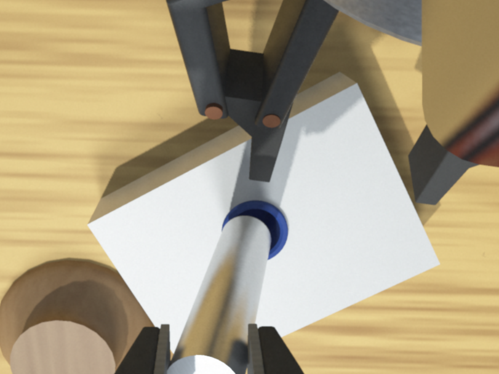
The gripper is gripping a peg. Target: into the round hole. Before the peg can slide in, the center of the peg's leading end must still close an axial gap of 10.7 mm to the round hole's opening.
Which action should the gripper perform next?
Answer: Swing the peg's rear end 10 deg right, pivoting on its tip. Shift the peg 3.5 mm right and 3.3 mm to the far side. Then push it straight in.
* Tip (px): (245, 239)
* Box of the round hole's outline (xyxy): [229, 209, 280, 256]
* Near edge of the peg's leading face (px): (241, 216)
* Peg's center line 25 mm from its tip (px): (236, 272)
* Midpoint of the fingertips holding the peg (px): (209, 350)
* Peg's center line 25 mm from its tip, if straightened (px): (250, 273)
